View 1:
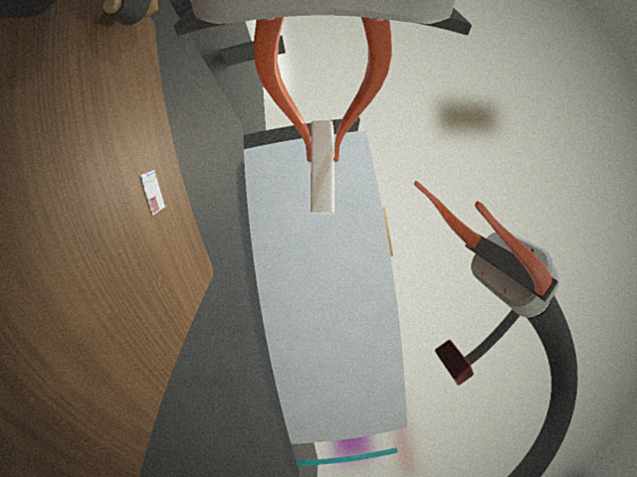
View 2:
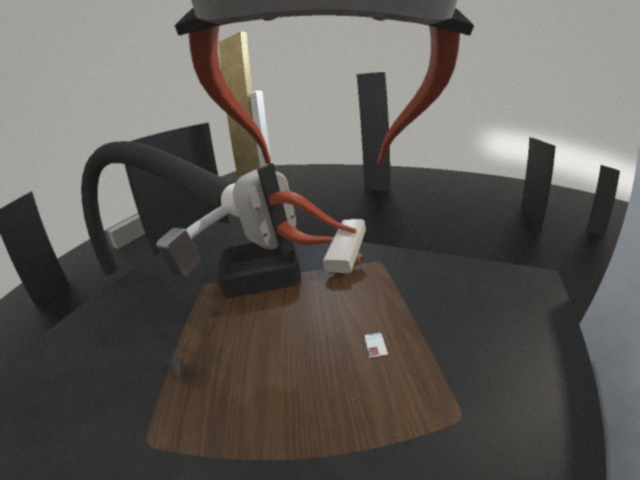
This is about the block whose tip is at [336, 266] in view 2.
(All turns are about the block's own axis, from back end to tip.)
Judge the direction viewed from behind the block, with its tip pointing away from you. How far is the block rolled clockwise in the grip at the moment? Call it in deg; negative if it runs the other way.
5
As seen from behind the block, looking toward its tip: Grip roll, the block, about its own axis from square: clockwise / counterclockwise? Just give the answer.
Clockwise
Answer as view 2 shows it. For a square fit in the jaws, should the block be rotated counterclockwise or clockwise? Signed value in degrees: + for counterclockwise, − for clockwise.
-5
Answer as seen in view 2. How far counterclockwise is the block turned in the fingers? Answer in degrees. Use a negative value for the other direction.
5
